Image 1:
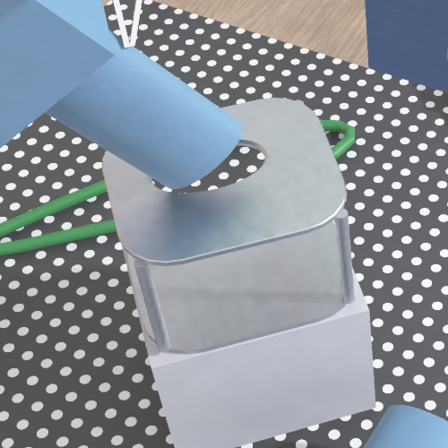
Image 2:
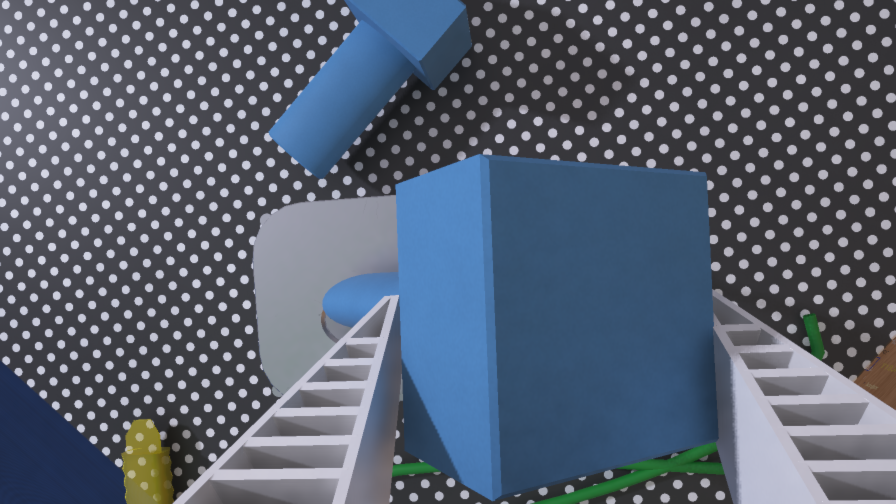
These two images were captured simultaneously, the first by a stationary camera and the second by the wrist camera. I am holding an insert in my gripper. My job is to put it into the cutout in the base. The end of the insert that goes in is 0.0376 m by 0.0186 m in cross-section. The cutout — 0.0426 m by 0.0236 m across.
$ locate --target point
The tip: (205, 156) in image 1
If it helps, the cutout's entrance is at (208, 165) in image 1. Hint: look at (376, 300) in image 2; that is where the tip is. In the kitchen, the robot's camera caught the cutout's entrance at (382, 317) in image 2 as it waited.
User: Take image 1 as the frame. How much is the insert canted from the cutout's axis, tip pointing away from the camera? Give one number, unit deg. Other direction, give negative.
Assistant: 4

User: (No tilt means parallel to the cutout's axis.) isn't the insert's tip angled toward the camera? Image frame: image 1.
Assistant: no
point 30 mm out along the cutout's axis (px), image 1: (196, 105)
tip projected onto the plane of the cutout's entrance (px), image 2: (383, 297)
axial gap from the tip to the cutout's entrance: 11.5 mm
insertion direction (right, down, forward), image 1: [-0.01, 0.65, 0.76]

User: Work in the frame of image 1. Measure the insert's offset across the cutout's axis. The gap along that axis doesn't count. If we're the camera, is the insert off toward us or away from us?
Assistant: toward us

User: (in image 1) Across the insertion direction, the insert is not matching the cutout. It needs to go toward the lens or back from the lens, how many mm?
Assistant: Back from the lens, 6.9 mm.

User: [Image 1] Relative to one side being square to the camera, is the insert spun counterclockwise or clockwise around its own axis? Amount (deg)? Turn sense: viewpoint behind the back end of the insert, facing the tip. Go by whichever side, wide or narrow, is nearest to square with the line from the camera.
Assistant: clockwise, 29 deg

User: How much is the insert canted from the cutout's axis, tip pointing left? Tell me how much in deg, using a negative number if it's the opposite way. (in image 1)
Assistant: -35

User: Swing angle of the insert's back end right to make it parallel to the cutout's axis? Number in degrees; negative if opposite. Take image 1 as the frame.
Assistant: 35
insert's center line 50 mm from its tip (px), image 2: (450, 305)
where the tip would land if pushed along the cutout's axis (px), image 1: (209, 178)

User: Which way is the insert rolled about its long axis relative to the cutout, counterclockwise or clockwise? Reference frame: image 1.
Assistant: clockwise

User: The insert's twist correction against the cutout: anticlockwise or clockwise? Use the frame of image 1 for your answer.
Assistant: The twist correction is anticlockwise.
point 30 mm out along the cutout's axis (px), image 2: (361, 329)
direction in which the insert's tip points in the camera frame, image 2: [-0.49, 0.04, 0.87]
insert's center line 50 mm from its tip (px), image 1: (103, 89)

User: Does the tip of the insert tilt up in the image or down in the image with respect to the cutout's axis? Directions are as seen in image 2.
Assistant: down

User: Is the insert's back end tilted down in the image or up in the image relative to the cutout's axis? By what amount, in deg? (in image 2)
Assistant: up, 3 deg
